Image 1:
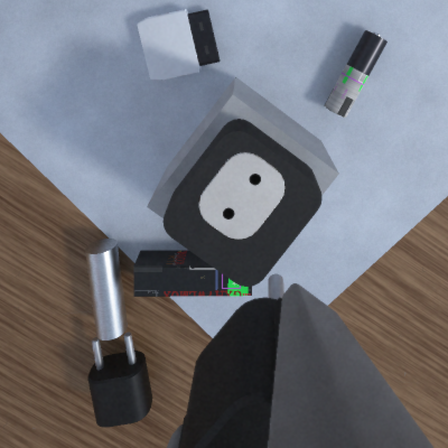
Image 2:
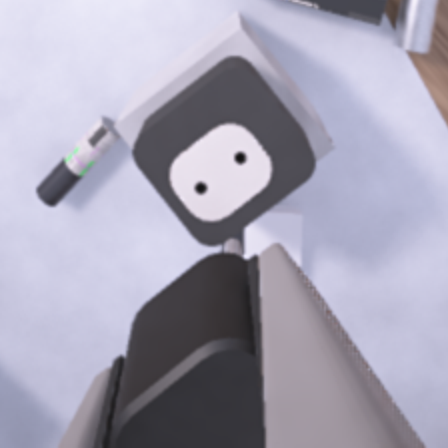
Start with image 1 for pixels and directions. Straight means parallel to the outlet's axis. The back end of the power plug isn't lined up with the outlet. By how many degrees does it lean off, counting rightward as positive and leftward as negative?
-2.2°

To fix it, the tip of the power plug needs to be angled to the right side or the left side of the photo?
It needs to be angled to the left side.

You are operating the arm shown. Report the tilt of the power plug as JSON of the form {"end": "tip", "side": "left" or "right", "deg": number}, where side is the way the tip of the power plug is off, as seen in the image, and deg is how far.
{"end": "tip", "side": "right", "deg": 2.2}

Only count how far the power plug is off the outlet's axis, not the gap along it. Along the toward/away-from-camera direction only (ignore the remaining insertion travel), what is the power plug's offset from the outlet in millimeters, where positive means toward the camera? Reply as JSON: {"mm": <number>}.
{"mm": -4}

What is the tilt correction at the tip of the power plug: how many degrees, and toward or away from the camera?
2.7° away from the camera

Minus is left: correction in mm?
-5 mm
